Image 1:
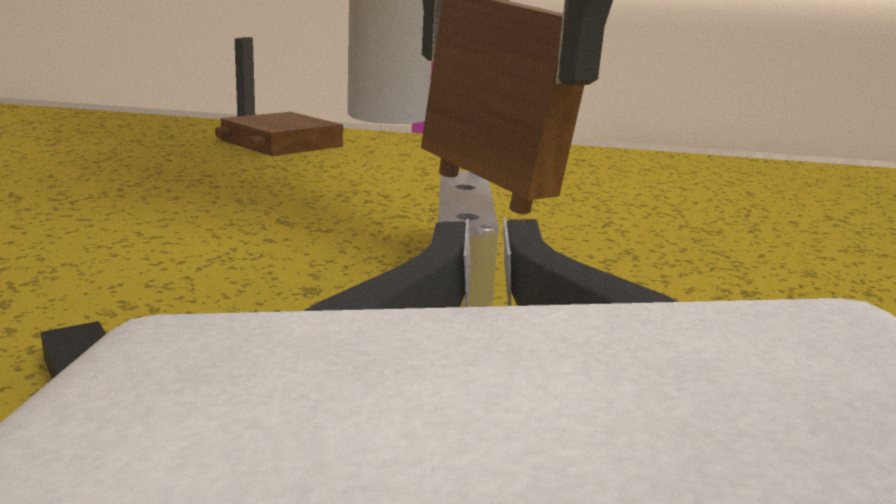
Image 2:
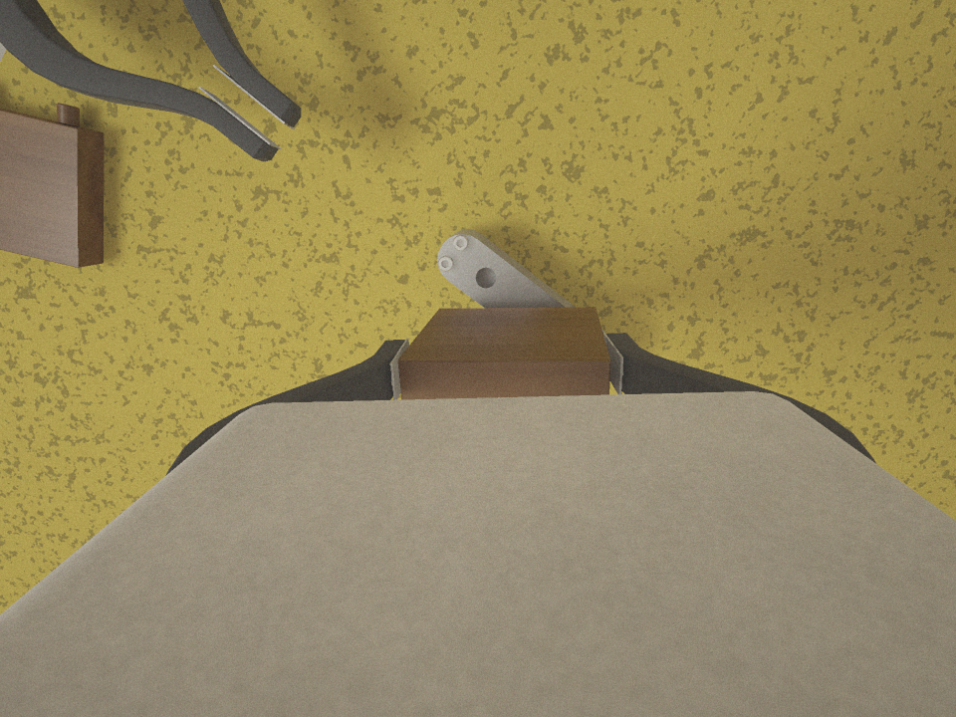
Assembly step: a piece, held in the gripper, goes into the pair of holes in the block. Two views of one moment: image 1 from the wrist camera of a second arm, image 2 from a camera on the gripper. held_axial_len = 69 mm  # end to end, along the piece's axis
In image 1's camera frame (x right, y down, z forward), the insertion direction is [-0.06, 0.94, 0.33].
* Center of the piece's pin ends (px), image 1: (482, 192)
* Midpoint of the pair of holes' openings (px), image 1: (466, 200)
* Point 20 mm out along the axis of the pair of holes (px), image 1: (470, 149)
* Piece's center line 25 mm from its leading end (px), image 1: (493, 128)
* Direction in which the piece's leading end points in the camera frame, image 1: [-0.16, 0.91, 0.37]
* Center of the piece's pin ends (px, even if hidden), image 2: (517, 321)
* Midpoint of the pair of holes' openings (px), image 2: (525, 308)
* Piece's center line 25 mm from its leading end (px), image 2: (513, 339)
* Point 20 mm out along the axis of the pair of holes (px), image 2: (527, 318)
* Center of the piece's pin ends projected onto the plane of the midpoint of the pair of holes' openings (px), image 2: (517, 318)
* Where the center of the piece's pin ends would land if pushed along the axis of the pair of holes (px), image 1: (481, 201)
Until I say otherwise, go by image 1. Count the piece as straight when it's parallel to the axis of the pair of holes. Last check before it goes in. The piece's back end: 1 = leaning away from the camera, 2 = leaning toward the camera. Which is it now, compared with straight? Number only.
2
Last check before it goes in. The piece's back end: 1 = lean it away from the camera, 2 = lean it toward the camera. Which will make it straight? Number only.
1
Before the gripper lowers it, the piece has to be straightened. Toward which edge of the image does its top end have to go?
Left
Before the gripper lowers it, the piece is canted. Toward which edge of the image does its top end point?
Right
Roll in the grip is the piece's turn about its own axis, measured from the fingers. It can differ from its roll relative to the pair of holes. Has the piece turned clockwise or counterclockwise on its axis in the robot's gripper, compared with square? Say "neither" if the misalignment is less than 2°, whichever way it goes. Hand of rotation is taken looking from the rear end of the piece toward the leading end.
neither
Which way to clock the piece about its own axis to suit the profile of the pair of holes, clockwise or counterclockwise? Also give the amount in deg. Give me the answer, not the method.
39° clockwise
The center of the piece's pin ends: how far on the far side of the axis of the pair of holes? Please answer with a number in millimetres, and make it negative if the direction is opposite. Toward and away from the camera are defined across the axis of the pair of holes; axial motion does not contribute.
0.5
